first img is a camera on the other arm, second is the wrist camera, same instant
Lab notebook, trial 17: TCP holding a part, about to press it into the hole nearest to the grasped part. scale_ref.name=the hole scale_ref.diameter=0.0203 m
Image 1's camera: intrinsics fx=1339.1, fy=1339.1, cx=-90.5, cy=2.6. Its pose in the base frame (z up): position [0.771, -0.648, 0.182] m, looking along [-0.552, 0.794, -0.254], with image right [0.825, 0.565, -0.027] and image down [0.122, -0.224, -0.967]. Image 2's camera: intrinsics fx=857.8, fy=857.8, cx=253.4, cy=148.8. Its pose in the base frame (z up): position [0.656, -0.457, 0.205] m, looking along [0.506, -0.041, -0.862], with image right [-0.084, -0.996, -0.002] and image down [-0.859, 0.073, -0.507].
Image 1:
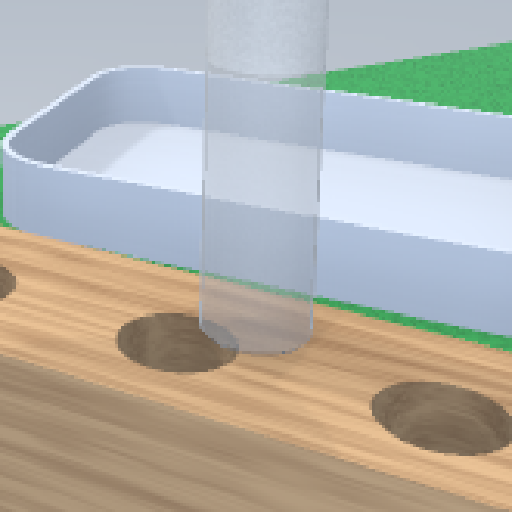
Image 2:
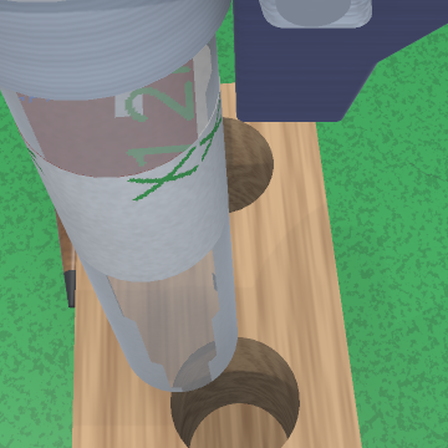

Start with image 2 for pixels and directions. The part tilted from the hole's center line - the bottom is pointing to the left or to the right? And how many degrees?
0°
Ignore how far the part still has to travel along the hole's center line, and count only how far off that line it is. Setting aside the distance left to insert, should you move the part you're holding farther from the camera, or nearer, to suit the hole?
Nearer
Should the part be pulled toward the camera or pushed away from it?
pulled
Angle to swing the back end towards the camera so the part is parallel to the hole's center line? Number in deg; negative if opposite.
0
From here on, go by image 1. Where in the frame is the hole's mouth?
(176, 342)
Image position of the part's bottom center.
(254, 330)
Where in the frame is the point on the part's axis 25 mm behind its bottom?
(260, 191)
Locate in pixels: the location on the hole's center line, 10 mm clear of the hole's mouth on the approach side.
(178, 287)
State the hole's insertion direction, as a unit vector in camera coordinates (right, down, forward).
[0.03, 0.97, 0.25]
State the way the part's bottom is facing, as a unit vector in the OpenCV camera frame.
[0.03, 0.97, 0.25]
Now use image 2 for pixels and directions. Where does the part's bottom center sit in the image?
(180, 336)
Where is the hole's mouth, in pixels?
(235, 399)
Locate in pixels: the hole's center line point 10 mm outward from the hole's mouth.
(233, 382)
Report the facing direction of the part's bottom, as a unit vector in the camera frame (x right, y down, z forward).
[0.01, 0.50, 0.87]
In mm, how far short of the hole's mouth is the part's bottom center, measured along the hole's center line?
1.4 mm
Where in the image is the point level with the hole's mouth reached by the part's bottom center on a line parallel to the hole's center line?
(181, 339)
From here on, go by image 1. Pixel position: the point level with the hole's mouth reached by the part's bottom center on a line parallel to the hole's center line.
(254, 338)
